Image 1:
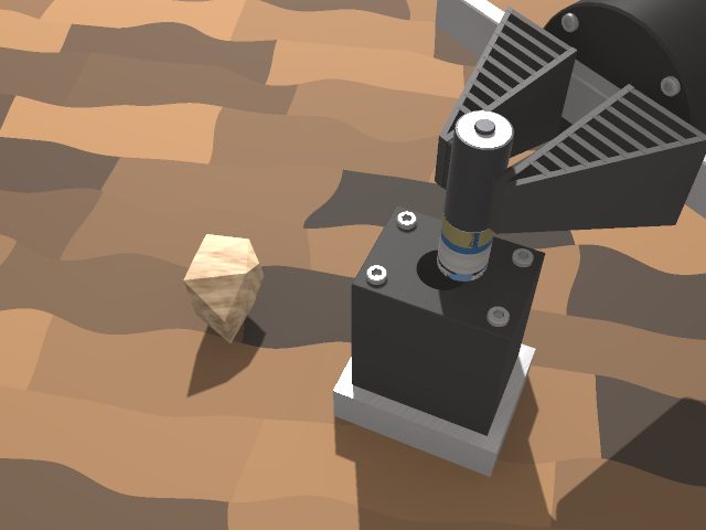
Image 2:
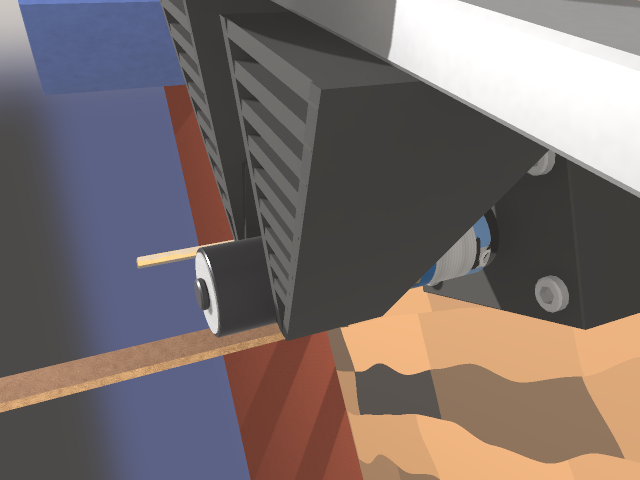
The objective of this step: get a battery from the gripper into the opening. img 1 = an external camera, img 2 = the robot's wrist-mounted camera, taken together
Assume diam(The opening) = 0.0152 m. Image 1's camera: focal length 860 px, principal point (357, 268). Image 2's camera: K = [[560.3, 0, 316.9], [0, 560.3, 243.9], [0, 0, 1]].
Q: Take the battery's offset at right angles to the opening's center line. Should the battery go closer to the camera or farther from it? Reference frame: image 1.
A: Farther
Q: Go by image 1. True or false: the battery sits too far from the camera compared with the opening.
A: False
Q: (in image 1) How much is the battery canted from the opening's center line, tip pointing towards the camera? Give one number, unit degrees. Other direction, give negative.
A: -0.5
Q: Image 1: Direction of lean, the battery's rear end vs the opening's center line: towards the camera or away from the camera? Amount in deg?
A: 0.5° towards
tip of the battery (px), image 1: (461, 262)
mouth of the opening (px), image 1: (442, 269)
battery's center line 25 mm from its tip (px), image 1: (472, 201)
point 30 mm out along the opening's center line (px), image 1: (451, 196)
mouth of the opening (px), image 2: (473, 230)
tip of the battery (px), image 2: (466, 235)
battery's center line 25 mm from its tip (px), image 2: (349, 261)
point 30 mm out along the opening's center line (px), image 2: (338, 258)
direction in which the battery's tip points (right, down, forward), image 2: [0.91, -0.19, 0.37]
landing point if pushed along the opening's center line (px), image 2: (490, 230)
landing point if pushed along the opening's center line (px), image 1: (460, 274)
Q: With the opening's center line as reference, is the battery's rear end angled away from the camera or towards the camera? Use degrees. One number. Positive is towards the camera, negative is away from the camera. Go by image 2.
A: +0.7
